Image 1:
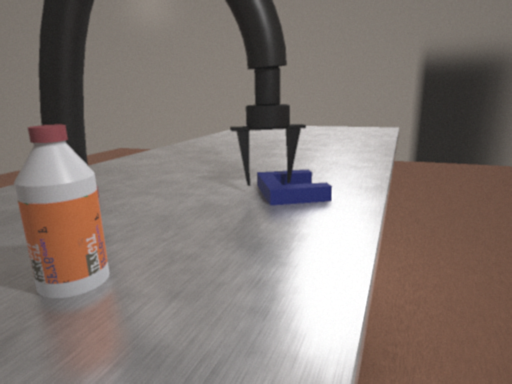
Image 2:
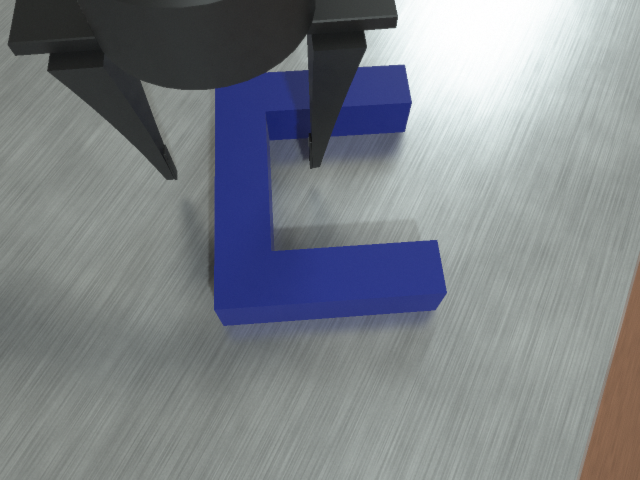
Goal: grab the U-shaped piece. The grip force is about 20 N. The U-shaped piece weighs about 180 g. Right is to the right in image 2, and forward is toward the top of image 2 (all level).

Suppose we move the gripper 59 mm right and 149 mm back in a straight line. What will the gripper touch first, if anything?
The U-shaped piece
